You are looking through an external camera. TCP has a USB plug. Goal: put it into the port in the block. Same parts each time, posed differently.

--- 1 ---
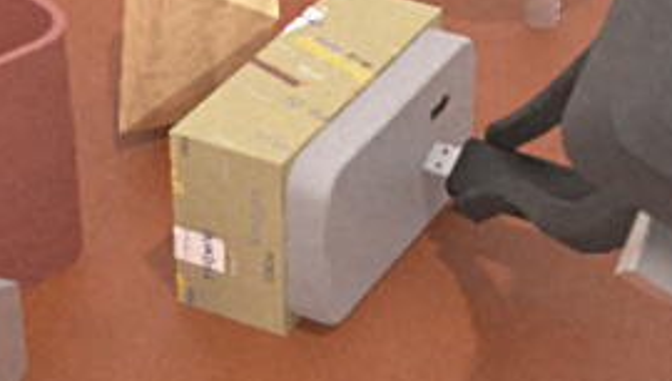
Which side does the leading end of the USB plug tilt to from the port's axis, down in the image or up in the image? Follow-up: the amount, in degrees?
up, 1°
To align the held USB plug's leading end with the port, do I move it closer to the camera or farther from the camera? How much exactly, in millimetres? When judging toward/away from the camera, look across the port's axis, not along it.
closer, 2.0 mm
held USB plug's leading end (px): [430, 157]
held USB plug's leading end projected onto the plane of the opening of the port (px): [429, 156]
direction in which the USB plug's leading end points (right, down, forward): [-0.87, -0.26, 0.41]

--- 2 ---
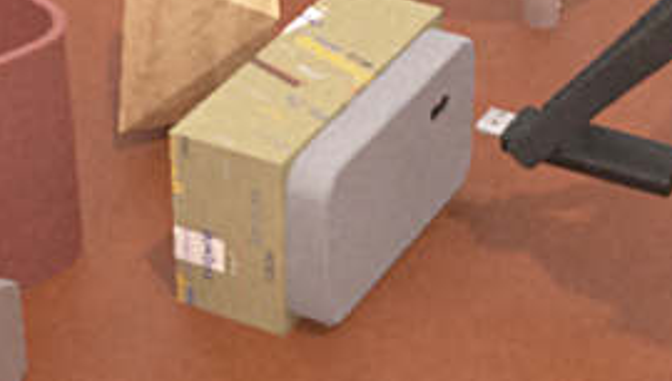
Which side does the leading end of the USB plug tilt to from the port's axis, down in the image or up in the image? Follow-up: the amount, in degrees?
0°
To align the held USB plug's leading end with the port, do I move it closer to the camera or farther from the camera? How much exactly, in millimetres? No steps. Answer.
0.0 mm
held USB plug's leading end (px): [483, 119]
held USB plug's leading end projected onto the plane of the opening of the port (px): [439, 107]
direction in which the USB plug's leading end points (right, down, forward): [-0.88, -0.25, 0.39]
